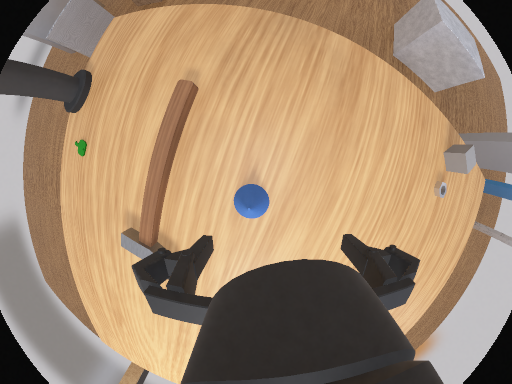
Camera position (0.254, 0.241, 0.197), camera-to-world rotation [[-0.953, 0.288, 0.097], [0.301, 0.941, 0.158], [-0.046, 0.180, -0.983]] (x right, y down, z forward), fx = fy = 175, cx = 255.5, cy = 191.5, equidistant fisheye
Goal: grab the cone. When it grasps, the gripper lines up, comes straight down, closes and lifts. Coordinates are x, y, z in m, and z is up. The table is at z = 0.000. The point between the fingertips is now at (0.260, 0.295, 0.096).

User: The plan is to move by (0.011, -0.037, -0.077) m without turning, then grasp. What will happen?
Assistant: The fingers miss it, and close on air.
